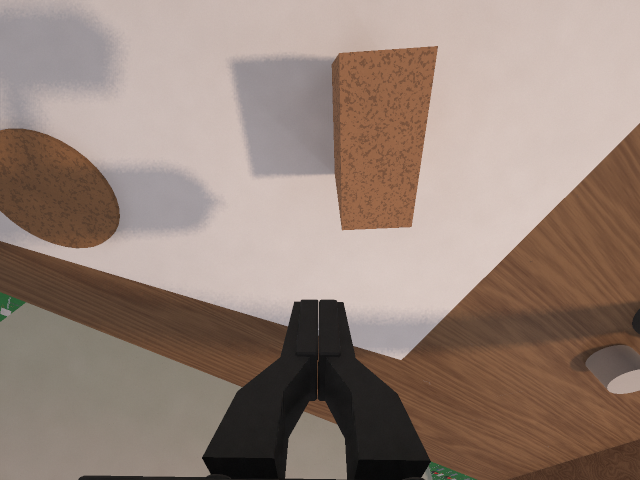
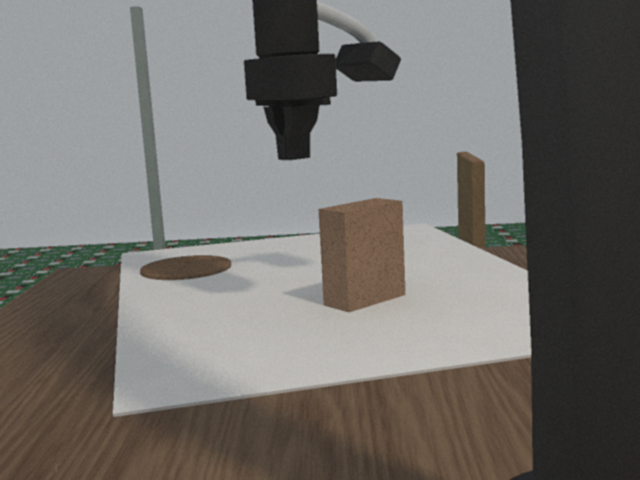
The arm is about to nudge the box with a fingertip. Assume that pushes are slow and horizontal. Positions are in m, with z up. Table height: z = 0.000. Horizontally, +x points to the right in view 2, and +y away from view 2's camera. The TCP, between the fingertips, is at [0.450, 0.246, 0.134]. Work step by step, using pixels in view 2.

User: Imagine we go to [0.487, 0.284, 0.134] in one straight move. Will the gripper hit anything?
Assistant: Path of the gripper's tip: [294, 158] to [334, 152]
Height above the table: 0.134 m to 0.134 m
Nothing is in the way.
Answer: No
